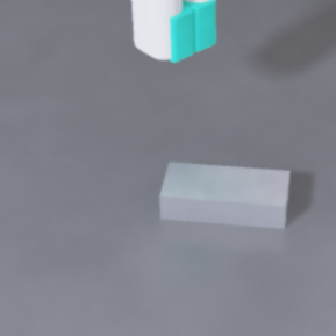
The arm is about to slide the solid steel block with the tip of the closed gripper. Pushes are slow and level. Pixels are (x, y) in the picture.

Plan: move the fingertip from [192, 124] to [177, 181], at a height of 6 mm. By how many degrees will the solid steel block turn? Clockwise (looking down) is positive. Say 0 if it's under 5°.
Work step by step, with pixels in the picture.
In the picture, it goes mostly down.
The center of mass is at [225, 194].
The push's line passes left of the center of mass.
Pushing down, left of the center of mass, turns it counterclockwise.
Answer: -38
